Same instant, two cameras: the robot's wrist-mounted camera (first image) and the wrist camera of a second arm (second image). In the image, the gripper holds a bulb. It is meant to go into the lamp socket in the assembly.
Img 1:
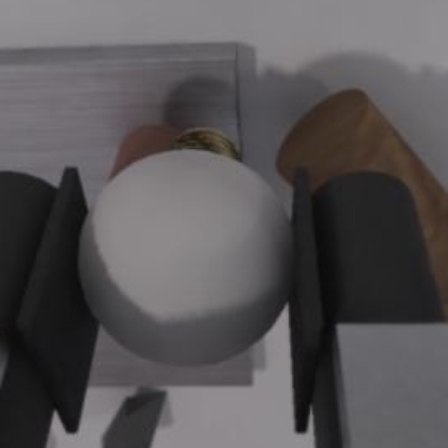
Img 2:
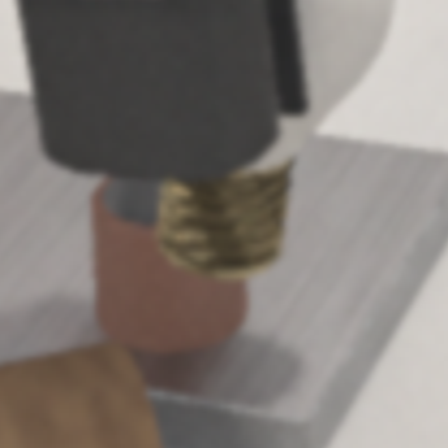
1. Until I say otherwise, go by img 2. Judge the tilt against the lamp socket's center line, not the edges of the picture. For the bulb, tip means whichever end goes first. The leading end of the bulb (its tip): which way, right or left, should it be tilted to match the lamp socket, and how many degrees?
Right, 7°

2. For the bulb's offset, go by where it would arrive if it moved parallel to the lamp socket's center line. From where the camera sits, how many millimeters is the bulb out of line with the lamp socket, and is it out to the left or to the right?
5 mm, to the right

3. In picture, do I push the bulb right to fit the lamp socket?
No

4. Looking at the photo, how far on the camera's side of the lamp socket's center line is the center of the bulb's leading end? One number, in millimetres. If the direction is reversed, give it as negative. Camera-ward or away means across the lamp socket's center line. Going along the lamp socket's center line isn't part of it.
+12
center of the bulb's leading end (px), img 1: (203, 161)
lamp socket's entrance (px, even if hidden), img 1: (150, 204)
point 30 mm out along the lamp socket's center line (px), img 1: (117, 344)
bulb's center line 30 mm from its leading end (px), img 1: (187, 273)
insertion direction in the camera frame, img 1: [0.02, -0.65, 0.76]
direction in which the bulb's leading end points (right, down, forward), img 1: [0.00, -0.54, 0.84]
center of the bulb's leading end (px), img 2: (219, 246)
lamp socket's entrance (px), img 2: (168, 194)
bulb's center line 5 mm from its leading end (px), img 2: (224, 200)
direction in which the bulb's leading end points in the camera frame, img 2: [-0.06, 0.80, 0.60]
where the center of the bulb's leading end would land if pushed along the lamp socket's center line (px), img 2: (219, 255)
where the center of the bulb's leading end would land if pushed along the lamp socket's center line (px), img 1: (203, 158)
